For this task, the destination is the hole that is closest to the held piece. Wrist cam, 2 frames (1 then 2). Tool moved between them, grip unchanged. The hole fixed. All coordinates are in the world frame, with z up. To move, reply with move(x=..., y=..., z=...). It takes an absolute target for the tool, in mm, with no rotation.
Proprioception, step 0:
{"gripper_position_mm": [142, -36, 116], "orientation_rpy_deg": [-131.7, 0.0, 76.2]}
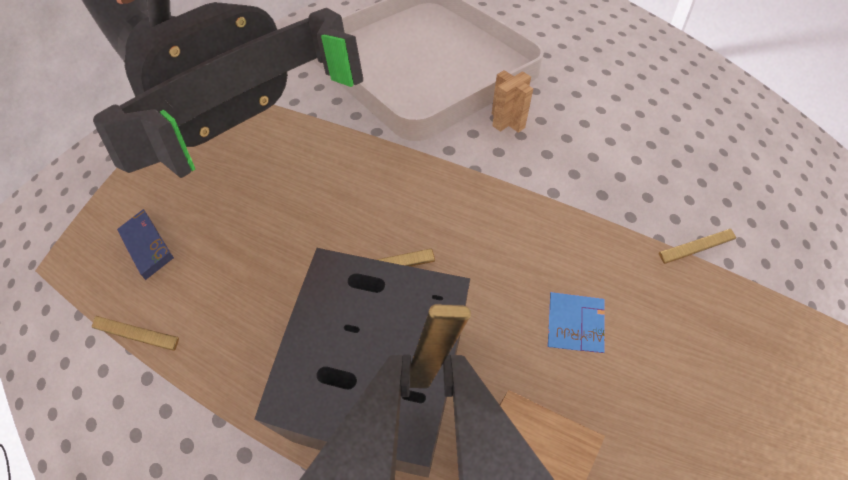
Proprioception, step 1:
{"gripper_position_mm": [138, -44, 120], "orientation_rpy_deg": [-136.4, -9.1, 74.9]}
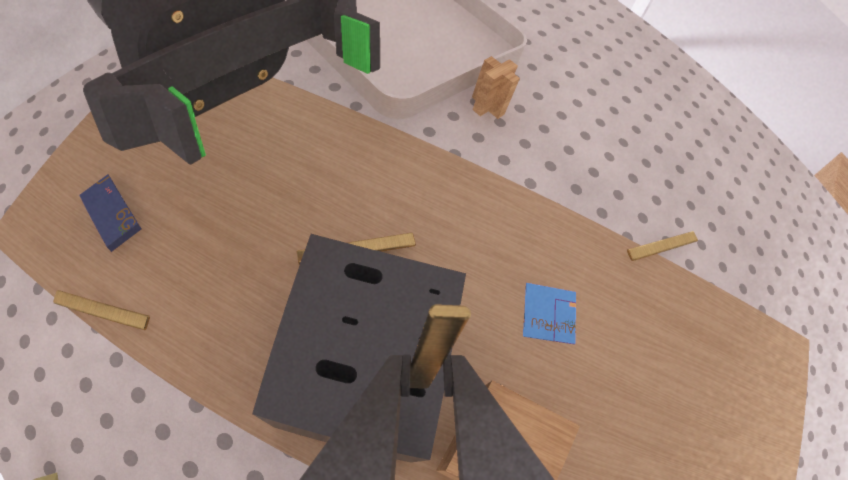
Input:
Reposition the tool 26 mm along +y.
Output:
move(x=138, y=-18, z=120)
